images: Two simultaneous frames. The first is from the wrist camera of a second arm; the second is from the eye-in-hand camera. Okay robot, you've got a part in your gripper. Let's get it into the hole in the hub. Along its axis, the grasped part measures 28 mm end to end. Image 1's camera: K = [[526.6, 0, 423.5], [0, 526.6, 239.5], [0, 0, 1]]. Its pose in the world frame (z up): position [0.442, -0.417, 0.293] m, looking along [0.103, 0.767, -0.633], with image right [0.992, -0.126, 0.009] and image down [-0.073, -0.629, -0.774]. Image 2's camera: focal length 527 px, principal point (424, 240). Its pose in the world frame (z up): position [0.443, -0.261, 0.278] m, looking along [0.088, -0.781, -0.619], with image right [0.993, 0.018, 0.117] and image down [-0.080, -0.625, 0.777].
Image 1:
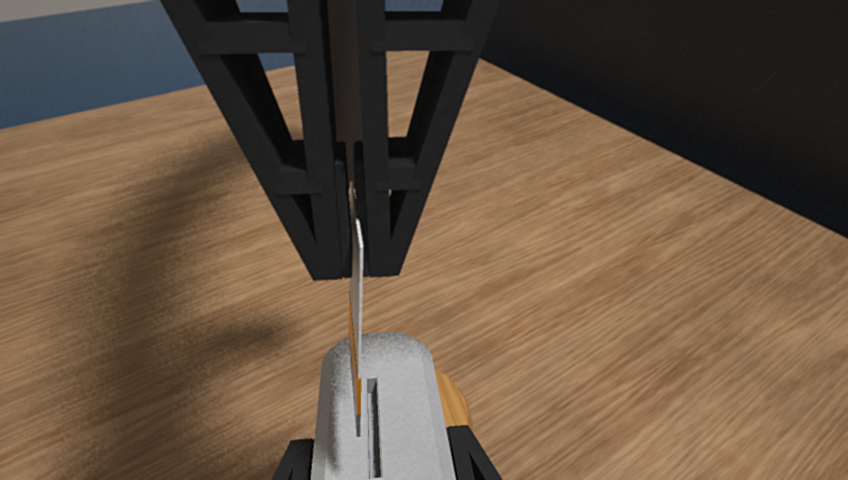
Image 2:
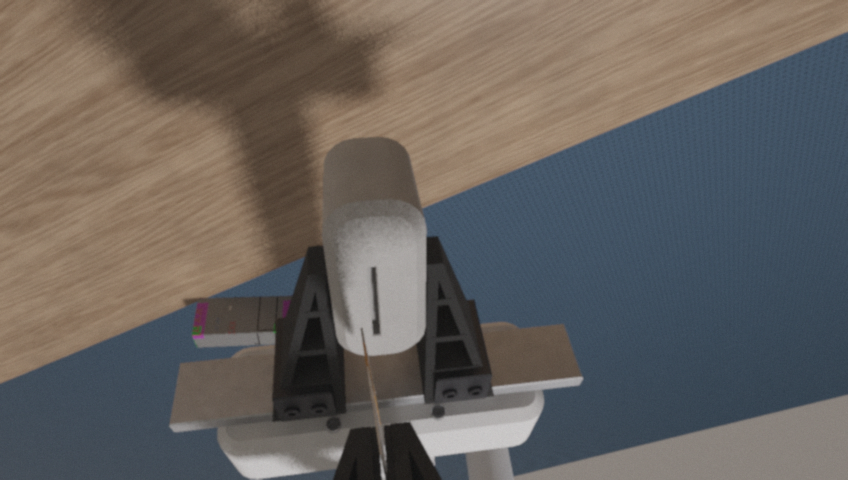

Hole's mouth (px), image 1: (373, 421)
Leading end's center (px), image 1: (353, 383)
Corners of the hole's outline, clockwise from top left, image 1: (366, 377), (376, 376), (381, 476), (369, 477)
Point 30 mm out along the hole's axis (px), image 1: (364, 267)
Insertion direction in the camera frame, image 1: [0.00, 0.89, 0.45]
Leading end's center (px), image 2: (367, 359)
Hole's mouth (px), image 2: (374, 303)
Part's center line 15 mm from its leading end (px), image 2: (377, 418)
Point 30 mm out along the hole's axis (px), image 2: (384, 416)
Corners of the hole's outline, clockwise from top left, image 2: (367, 268), (375, 267), (380, 334), (373, 335)
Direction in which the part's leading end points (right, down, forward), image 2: [-0.20, -0.61, 0.76]
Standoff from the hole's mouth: 13 mm
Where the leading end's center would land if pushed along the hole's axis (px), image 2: (365, 317)
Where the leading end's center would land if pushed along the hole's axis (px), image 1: (358, 443)
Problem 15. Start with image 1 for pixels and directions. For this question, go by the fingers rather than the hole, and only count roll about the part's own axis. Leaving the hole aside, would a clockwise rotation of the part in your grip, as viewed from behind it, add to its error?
No
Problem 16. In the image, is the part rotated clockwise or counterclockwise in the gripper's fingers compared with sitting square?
counterclockwise
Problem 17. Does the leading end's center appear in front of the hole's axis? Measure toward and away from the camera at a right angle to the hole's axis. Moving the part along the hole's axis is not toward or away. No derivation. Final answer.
Yes
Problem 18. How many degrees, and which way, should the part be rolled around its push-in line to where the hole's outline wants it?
4° clockwise.
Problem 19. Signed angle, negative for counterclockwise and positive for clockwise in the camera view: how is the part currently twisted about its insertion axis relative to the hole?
-4°
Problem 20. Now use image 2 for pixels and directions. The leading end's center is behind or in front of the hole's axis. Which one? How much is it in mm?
4 mm behind
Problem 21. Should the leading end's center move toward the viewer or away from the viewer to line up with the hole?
Toward
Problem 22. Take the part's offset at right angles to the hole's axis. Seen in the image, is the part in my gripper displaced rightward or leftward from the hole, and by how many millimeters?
Leftward, 2 mm
